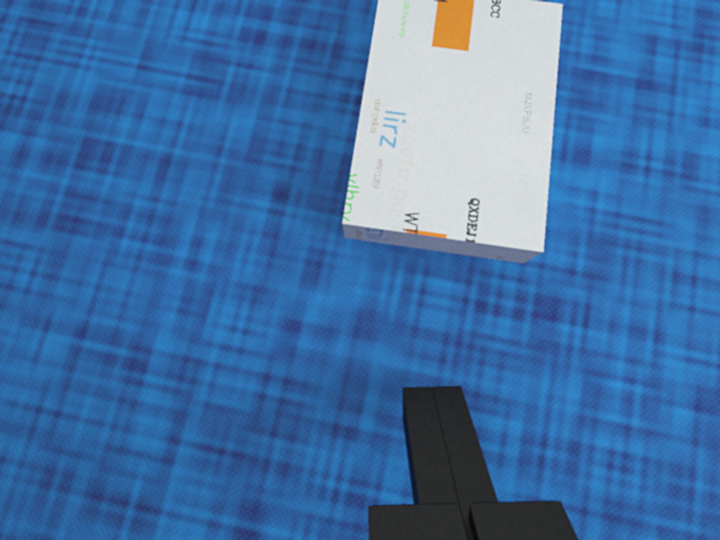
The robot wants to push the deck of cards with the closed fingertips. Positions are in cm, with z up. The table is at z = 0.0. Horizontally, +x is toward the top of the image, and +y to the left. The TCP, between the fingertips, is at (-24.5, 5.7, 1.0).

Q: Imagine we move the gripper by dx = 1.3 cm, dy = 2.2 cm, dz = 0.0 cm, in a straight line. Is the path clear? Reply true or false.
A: true

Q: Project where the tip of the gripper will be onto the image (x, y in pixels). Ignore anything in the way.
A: (356, 351)

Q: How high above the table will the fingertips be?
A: 1.0 cm
